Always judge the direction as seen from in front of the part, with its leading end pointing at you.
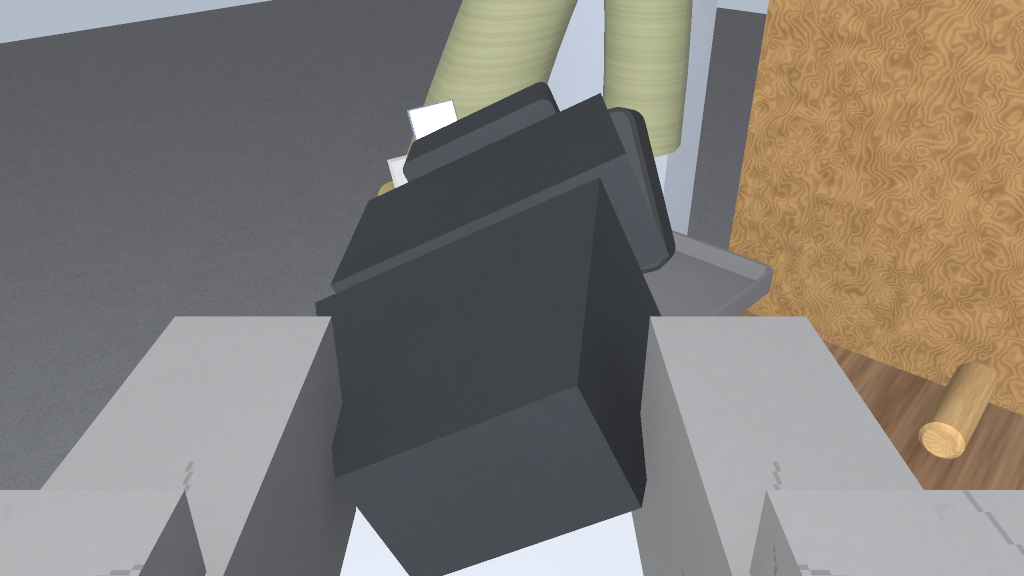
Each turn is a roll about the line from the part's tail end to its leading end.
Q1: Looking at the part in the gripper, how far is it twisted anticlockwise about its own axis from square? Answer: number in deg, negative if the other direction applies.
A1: -25
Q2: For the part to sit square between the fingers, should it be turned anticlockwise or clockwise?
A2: Anticlockwise
